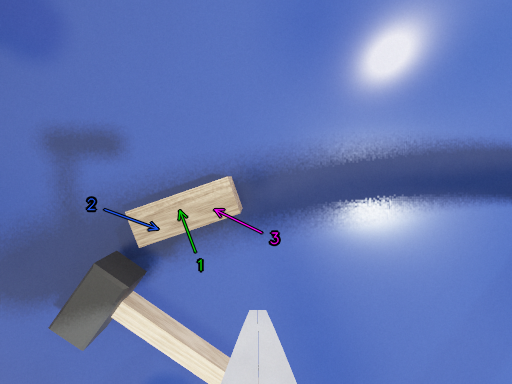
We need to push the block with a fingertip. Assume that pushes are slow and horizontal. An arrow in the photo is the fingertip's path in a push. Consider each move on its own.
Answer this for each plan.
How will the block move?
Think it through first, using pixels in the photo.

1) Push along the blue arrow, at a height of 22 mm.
Center of mass: (188, 209)
Path: (104, 209) to (157, 228)
Looking along the push, its line passes 29 mm right of the center of mass.
Pushing on the right turns it counterclockwise.
Answer: It slides, and turns counterclockwise by about 15° (seen from above).

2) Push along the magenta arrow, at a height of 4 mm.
Center of mass: (188, 209)
Path: (261, 232) to (215, 209)
Looking along the push, its line passes 10 mm right of the center of mass.
Pushing on the right turns it counterclockwise.
Answer: It slides, and turns counterclockwise by about 10° (seen from above).
